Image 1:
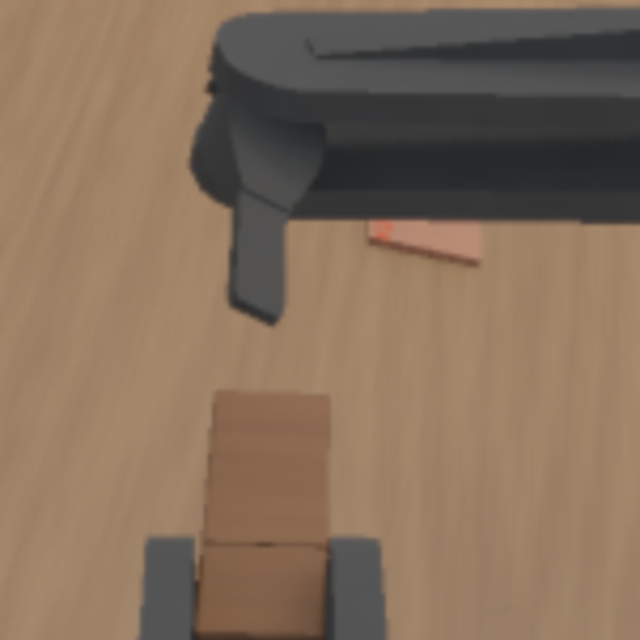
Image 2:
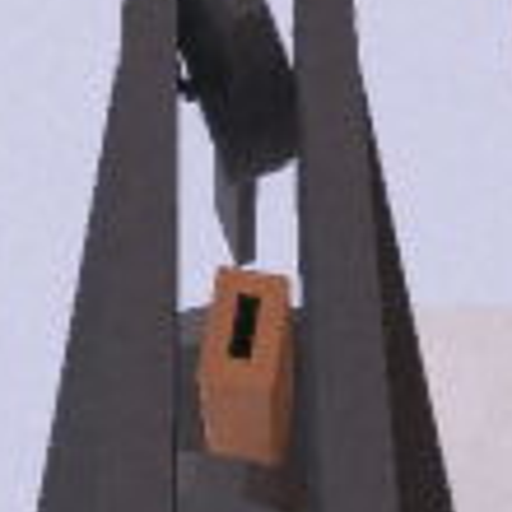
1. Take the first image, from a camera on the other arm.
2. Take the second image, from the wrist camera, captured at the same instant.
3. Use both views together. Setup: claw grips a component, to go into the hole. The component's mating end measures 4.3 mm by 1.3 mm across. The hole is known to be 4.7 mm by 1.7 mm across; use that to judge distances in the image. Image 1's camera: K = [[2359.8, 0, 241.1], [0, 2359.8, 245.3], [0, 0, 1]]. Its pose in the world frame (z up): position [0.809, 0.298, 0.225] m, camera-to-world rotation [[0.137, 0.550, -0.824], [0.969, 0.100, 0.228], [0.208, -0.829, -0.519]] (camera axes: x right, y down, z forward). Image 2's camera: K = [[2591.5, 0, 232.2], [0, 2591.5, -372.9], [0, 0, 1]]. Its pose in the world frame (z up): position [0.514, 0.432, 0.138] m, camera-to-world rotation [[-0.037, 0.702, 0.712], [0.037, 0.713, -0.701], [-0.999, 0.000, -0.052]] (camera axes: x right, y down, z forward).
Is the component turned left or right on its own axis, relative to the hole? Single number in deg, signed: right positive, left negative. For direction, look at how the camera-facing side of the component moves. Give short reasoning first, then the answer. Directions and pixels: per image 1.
Across its leading end, its midline runs from [235, 303] to [275, 322]
Matched to the hole, that would run from [232, 312] to [278, 313]
So it's rolled about 29° right
Answer: 29
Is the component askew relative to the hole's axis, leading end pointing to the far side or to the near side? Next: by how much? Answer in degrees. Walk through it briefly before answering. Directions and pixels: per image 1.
Leading end at [255, 313]
20 mm back along its center line: [261, 172]
If it were straight, that would be at [264, 165]
The difference has a component of 7.1 px to the far side
At about 10.09 px/mm, that's 7.1 / 10.09 = 0.7 mm
Its back end leans asin(0.7 / 20) = 2° that way, so its leading end points to the near side
Answer: 2° to the near side
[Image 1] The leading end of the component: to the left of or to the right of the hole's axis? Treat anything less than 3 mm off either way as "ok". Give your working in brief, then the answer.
Leading end at [255, 313], hole at [271, 420]
Gap along the axis ≈ 11.8 mm
Pushed straight in, it lands at [249, 413]
Its miss has a component of 22.8 px left
Scale that way ≈ 14.03 px/mm
Offset = 22.8 / 14.03 = 1.6 mm
Answer: ok
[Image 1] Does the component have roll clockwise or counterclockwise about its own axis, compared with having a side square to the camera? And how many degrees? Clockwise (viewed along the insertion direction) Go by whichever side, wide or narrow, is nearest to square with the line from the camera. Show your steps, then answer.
Across its leading end, its midline runs from [235, 303] to [275, 322]
Square to the camera, that would run from [232, 312] to [278, 314]
So it's rolled about 27° counterclockwise
Answer: 27° counterclockwise
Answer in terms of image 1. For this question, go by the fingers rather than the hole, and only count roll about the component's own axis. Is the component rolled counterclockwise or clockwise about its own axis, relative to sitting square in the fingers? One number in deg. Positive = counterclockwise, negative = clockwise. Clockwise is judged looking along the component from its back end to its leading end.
18
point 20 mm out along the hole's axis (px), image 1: [279, 256]
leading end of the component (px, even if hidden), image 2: [234, 240]
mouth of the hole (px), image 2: [244, 326]
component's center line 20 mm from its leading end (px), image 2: [237, 114]
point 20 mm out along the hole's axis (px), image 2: [236, 217]
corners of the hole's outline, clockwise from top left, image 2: [238, 293], [261, 296], [250, 360], [227, 356]
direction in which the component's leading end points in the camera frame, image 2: [-0.01, 0.58, 0.82]
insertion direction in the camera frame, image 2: [0.03, 0.57, 0.82]
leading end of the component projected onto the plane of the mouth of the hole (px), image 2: [239, 303]
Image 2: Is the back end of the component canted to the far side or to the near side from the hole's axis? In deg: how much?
0°
